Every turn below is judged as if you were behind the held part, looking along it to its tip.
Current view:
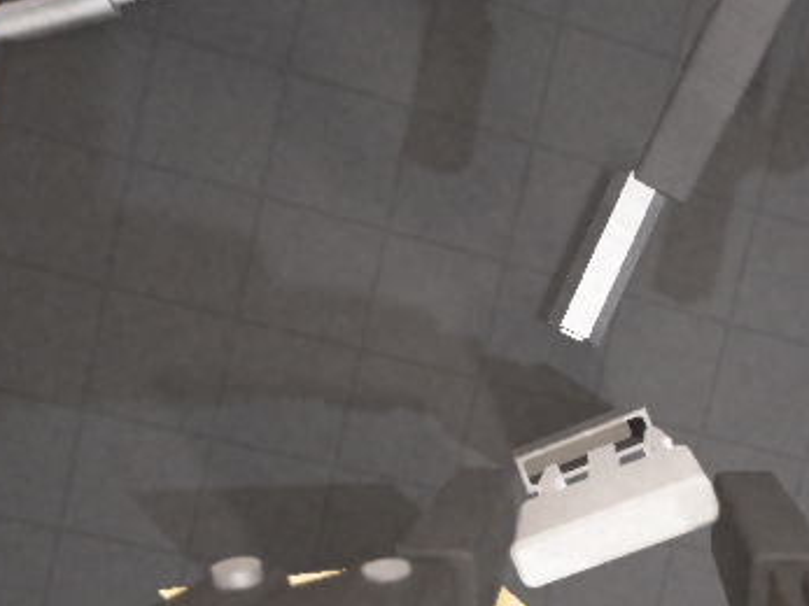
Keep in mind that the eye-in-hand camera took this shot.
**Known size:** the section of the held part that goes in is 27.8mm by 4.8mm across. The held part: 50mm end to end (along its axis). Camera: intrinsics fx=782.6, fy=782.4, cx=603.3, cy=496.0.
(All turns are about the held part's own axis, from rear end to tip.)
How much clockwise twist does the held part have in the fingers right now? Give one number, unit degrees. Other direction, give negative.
-21
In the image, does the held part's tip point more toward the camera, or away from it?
Away
